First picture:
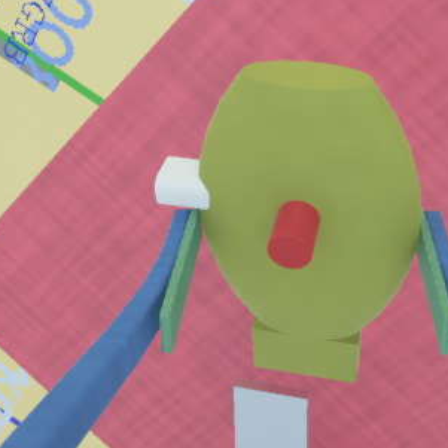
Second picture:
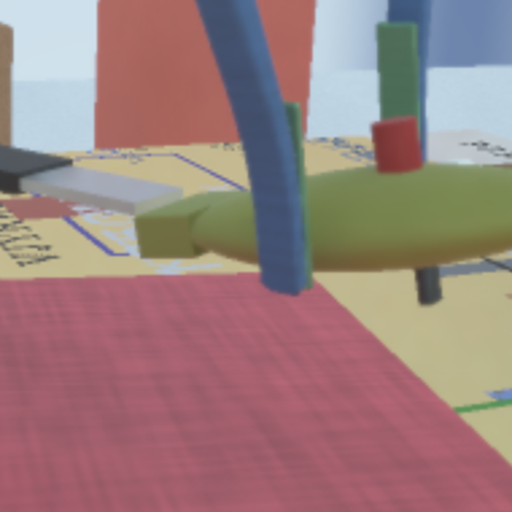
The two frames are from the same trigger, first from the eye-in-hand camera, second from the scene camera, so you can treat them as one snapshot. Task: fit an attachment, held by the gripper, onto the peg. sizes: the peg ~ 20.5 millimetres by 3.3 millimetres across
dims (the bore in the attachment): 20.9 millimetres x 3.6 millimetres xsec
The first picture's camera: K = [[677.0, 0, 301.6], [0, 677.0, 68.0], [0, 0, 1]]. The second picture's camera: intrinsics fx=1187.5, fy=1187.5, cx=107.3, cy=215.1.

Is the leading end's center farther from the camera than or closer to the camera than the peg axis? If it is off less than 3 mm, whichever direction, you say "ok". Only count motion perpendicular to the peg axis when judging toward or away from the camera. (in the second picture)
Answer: Closer

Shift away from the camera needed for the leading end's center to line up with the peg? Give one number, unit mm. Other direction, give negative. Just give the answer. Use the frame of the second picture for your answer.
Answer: 9

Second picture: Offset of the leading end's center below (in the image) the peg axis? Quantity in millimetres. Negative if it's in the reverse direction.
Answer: 5

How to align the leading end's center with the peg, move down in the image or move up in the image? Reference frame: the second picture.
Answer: Up

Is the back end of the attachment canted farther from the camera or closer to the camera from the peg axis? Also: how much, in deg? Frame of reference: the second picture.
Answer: Closer, 6.2 degrees

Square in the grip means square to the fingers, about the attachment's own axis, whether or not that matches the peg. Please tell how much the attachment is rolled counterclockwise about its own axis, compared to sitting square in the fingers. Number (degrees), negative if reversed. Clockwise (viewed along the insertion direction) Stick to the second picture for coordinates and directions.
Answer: -9.9

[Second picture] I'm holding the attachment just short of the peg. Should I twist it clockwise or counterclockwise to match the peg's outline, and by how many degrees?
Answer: Clockwise, 2.0 degrees.

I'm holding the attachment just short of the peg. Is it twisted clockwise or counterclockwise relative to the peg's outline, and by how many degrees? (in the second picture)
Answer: Counterclockwise, 2.0 degrees.
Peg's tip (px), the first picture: (271, 388)
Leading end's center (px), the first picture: (307, 358)
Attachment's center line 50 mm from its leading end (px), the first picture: (307, 221)
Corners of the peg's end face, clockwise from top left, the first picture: (237, 377), (309, 390), (307, 399), (233, 386)
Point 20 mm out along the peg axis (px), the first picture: (271, 327)
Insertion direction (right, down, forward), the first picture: [-0.01, 0.95, 0.31]
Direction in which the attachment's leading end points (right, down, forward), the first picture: [0.01, 0.85, 0.52]
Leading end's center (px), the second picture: (171, 224)
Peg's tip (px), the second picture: (159, 201)
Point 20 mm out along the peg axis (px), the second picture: (228, 216)
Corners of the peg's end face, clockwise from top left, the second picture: (135, 203), (183, 187), (182, 200), (134, 216)
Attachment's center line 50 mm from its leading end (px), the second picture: (361, 217)
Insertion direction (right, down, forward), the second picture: [-0.79, -0.18, 0.58]
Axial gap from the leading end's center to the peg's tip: 10 mm
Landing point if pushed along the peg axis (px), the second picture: (136, 216)
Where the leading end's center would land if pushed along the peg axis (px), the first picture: (307, 389)

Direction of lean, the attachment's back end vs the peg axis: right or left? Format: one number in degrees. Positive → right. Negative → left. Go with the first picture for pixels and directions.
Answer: -1.1
